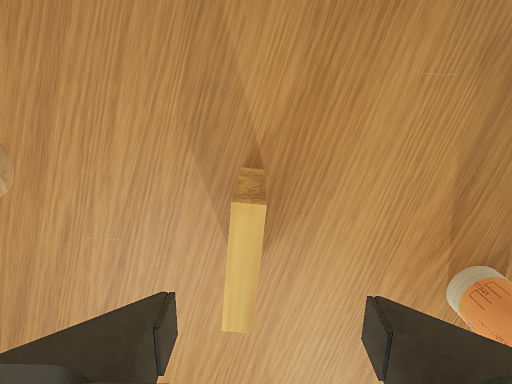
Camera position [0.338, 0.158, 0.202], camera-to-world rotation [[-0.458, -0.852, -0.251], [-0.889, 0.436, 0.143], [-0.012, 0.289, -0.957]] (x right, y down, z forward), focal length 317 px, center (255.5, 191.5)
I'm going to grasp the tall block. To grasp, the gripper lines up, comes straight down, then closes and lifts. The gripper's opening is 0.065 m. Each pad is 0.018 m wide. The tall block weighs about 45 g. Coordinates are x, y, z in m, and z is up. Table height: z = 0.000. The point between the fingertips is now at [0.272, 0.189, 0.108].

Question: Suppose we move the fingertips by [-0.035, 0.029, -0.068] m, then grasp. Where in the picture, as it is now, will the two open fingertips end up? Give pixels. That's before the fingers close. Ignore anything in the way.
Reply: [193, 301] and [302, 303]

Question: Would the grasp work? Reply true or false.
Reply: true

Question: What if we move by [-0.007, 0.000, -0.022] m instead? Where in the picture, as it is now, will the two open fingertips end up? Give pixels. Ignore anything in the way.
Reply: [199, 293] and [353, 296]

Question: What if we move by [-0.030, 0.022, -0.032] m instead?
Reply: [188, 333] and [323, 336]

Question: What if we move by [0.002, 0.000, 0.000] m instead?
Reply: [173, 308] and [360, 312]

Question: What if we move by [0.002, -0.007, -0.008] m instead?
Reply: [194, 287] and [370, 290]
